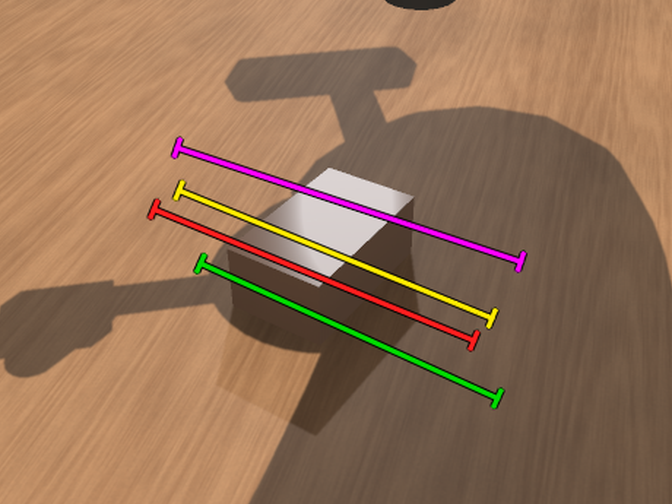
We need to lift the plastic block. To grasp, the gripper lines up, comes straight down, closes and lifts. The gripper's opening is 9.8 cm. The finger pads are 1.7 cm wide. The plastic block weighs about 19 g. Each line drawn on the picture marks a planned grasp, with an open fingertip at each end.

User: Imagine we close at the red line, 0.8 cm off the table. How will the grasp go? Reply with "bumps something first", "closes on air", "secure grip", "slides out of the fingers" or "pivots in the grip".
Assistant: secure grip
